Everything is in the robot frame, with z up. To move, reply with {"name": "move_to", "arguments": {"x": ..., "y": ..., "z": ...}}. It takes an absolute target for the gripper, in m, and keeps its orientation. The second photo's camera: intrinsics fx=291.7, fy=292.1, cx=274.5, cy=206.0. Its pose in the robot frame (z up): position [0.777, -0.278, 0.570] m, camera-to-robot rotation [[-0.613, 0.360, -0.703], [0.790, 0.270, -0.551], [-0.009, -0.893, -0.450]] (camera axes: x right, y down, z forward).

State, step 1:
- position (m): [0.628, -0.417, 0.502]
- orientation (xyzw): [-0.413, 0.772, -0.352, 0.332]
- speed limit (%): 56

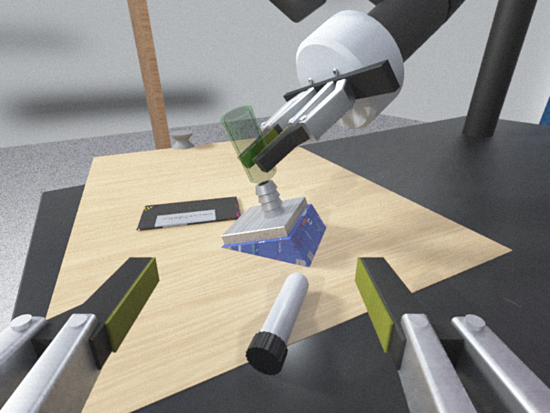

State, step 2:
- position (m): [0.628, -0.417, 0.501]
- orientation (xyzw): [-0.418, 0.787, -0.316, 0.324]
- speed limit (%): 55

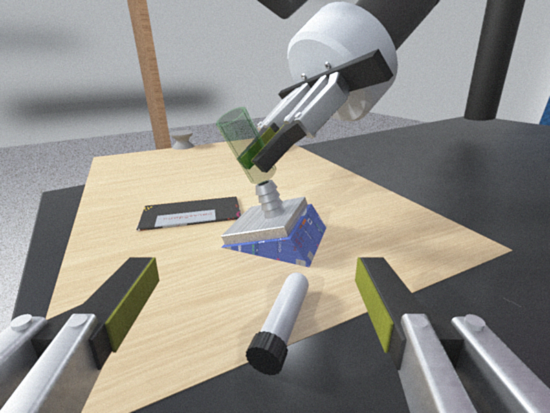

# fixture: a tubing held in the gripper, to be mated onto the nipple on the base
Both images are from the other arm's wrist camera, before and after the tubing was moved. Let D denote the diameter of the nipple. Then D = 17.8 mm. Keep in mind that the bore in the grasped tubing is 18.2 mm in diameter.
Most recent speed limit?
55%

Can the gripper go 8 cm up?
{"name": "move_to", "arguments": {"x": 0.628, "y": -0.417, "z": 0.581}}
